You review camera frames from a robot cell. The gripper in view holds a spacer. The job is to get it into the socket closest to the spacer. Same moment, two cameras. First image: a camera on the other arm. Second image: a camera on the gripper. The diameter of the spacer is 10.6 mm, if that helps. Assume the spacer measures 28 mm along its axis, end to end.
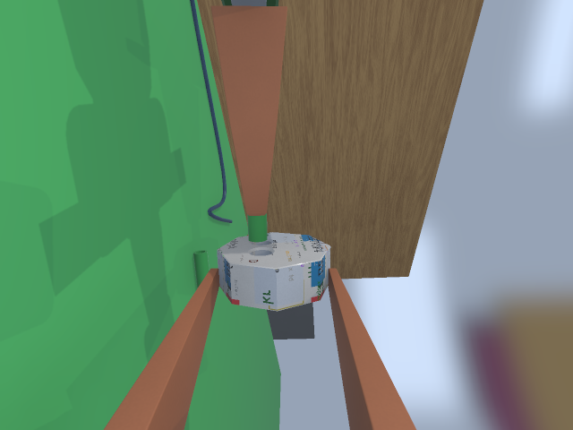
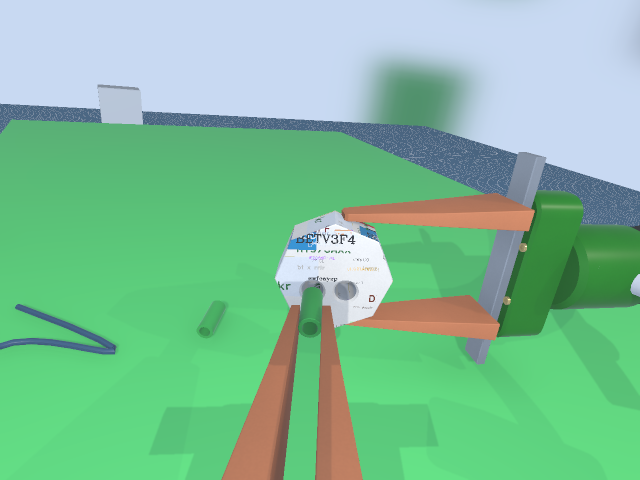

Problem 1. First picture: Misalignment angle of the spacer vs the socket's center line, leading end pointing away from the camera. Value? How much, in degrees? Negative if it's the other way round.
0.0
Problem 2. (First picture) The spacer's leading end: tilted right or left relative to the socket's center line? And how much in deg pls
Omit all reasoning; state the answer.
0.0°
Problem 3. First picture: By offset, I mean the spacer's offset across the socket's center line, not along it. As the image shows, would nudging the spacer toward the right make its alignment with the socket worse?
No
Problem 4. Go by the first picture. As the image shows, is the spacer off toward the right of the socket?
No
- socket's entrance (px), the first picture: (261,241)
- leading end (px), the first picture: (257,239)
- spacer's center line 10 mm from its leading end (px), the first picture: (257,221)
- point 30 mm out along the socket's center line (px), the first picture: (259,188)
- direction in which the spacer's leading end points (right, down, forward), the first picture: [0.01, 0.98, 0.22]
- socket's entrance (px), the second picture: (312,291)
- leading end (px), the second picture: (312,295)
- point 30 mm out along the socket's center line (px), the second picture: (309,326)
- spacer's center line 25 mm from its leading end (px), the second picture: (310,325)
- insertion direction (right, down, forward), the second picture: [0.03, -0.39, 0.92]
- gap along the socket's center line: 1.4 mm
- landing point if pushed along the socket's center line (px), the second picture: (312,294)
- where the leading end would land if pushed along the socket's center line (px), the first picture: (258,241)
